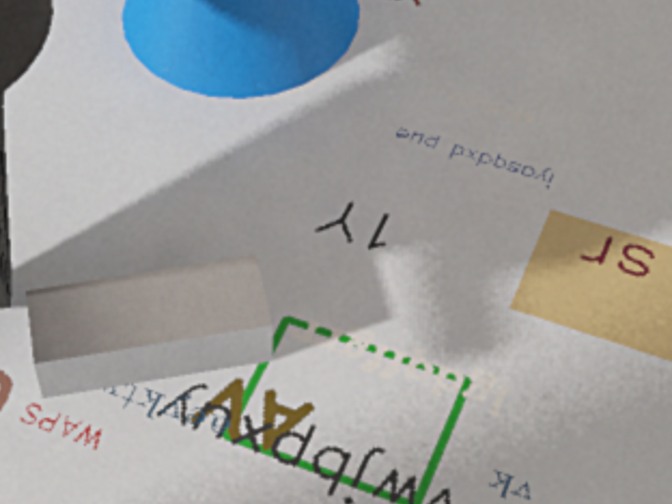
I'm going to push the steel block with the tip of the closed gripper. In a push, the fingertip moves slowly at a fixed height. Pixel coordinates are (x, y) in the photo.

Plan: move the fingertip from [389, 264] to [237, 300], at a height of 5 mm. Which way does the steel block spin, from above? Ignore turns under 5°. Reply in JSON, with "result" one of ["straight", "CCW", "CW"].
{"result": "straight"}
